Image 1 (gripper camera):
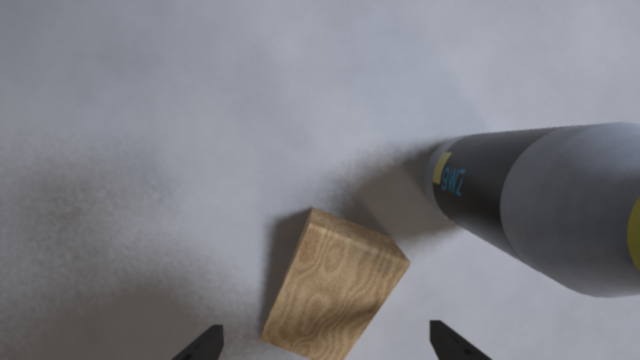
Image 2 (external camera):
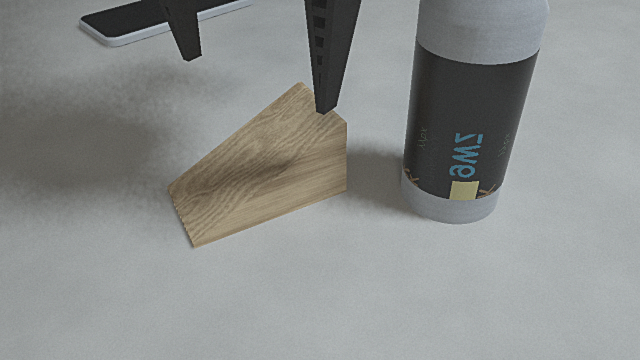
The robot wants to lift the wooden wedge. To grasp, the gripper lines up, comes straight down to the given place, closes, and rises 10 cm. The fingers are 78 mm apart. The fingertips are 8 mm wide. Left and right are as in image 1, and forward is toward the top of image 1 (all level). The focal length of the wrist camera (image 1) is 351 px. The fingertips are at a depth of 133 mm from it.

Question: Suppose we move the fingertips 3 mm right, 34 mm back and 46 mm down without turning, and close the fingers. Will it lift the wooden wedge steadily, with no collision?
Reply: No

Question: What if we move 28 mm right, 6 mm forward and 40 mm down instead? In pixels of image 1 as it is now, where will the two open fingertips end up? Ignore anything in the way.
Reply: [302, 279] and [461, 275]

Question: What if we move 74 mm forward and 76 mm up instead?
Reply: [66, 124] and [604, 110]

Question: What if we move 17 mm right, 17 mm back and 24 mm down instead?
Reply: [276, 341] and [449, 337]

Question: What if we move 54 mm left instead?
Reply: [82, 334] and [287, 330]
